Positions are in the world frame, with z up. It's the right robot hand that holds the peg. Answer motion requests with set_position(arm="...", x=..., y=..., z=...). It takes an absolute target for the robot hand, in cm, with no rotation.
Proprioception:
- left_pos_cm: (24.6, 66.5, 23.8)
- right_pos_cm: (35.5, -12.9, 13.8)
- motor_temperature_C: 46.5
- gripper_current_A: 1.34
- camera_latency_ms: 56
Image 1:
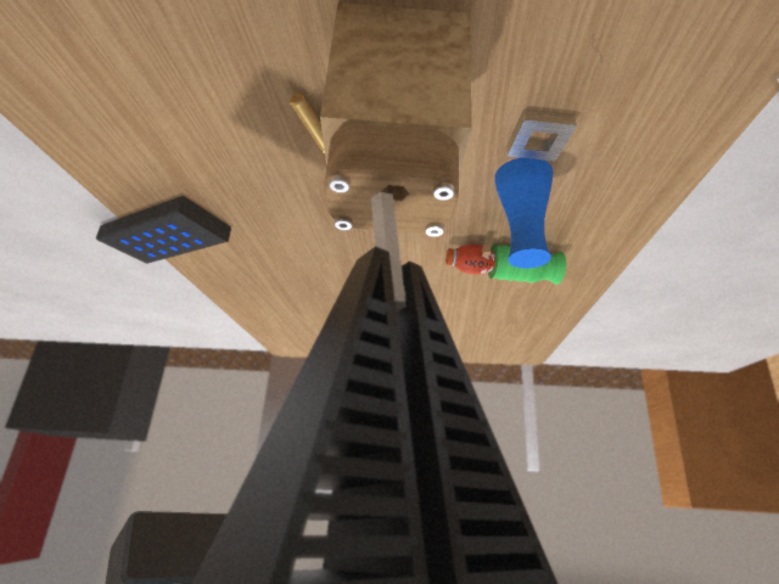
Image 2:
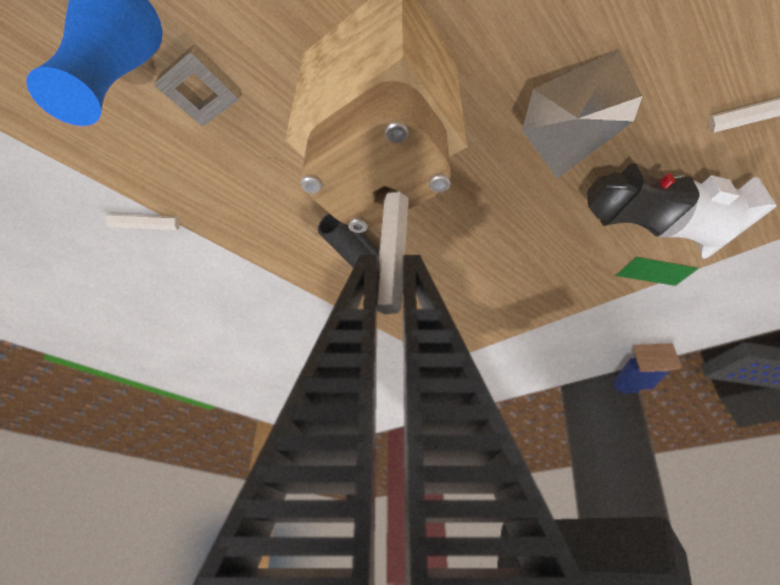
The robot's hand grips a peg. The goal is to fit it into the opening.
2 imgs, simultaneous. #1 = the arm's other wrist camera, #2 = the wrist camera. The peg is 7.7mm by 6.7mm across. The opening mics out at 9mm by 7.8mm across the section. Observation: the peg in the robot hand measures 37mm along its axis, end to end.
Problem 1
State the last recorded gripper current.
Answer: 1.34 A

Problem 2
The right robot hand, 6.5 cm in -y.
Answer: set_position(arm="right", x=35.5, y=-19.4, z=13.8)
